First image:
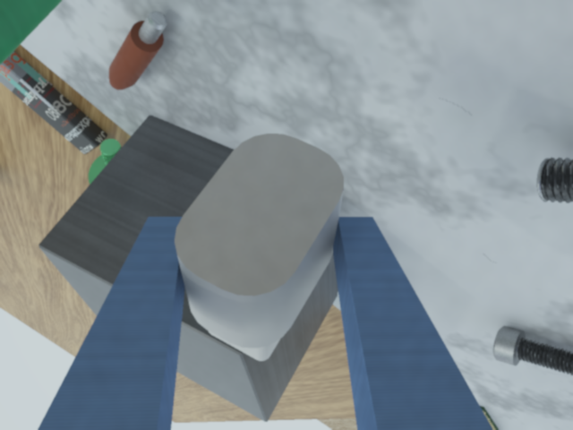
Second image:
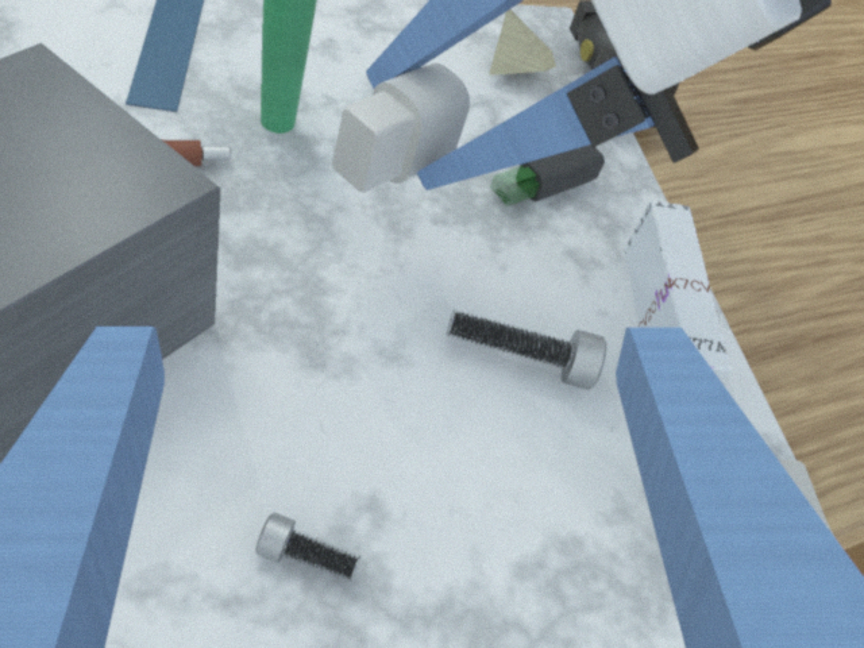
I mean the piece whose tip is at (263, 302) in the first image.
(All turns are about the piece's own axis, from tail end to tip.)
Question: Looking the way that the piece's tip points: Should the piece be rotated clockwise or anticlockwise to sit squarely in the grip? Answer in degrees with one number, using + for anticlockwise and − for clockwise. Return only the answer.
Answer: 31

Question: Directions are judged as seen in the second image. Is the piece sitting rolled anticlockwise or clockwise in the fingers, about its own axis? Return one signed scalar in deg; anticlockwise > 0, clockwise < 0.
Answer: 31

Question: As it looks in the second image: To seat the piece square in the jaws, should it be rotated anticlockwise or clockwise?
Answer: Clockwise
